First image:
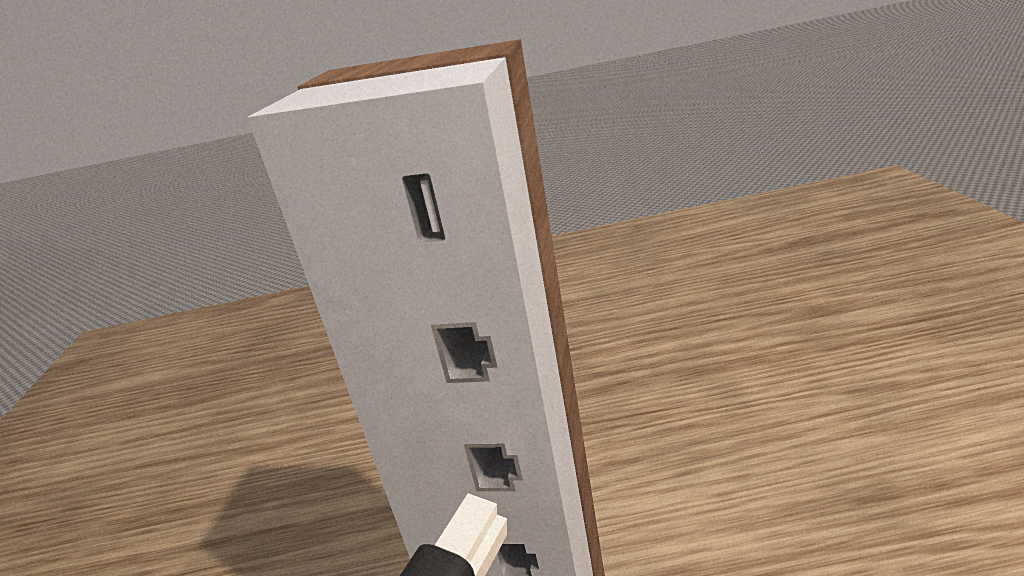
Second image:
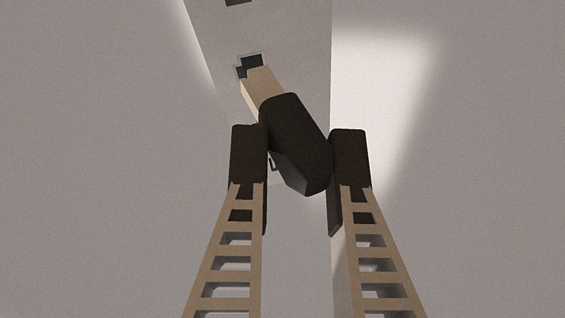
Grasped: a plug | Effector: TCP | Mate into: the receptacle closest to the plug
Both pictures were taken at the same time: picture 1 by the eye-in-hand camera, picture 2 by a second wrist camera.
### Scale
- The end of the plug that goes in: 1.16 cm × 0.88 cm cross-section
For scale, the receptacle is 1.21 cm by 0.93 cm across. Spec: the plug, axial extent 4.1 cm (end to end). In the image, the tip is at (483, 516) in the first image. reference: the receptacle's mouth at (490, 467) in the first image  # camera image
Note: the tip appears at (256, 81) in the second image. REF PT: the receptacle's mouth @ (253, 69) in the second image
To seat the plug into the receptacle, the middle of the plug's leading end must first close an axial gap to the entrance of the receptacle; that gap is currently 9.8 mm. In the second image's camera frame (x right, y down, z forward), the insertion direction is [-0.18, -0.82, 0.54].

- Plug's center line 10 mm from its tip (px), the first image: (461, 555)
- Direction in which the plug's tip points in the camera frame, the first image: [0.41, -0.47, 0.78]
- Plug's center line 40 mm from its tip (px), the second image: (317, 181)
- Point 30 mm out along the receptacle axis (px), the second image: (267, 140)
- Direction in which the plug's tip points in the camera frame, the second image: [-0.43, -0.76, 0.50]
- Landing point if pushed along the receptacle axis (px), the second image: (252, 60)
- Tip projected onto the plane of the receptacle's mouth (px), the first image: (492, 481)
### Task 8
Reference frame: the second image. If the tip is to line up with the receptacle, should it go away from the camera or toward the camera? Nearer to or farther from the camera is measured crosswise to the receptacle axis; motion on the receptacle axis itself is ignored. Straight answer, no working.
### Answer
Away
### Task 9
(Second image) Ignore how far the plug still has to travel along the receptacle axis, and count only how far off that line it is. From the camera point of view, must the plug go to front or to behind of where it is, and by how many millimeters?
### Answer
To behind, 4.1 mm
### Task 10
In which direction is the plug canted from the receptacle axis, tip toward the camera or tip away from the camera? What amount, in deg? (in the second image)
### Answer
Toward, 1°
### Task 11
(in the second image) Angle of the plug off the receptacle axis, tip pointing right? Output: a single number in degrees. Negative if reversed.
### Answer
-15
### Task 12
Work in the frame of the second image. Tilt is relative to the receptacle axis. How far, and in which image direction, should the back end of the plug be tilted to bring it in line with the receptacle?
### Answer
15° to the left
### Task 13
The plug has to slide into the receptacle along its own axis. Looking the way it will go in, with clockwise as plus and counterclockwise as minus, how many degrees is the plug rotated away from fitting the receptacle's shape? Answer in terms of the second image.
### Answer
+10°
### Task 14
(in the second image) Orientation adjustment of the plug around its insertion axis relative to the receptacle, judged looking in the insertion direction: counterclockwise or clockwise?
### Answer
counterclockwise
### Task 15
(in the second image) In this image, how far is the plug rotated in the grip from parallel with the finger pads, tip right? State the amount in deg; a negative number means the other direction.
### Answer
-24
